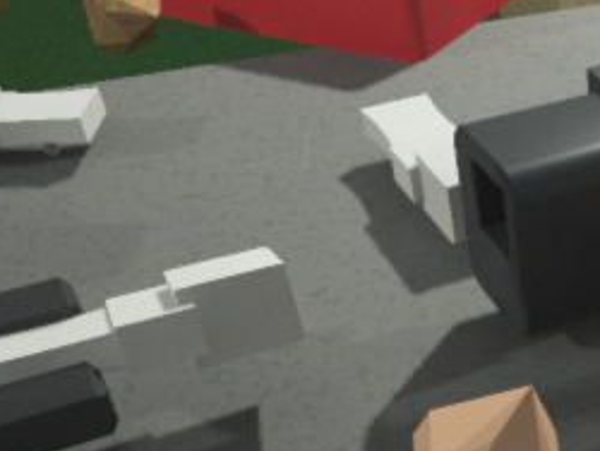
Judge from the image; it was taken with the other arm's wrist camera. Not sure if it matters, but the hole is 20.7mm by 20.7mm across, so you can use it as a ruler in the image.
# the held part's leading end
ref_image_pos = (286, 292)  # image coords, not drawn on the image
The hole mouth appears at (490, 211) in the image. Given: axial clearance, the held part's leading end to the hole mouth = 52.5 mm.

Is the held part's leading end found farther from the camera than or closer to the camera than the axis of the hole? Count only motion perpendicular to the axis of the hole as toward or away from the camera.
farther
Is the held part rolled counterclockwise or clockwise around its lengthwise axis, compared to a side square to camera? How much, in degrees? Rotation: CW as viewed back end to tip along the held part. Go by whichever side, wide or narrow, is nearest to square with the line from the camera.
15° clockwise
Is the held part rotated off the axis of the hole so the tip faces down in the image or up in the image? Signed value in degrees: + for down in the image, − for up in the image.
1
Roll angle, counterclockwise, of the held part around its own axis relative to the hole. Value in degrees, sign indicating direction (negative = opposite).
17
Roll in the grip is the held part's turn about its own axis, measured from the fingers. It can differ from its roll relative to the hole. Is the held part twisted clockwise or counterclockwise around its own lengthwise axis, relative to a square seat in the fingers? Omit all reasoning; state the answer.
counterclockwise
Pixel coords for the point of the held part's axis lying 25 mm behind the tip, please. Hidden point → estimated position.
(184, 319)
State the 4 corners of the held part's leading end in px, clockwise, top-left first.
(268, 248), (283, 263), (305, 337), (289, 318)
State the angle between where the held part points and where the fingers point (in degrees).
1
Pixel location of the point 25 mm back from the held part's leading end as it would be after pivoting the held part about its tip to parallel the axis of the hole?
(184, 321)
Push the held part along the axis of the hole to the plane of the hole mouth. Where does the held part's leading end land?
(480, 237)
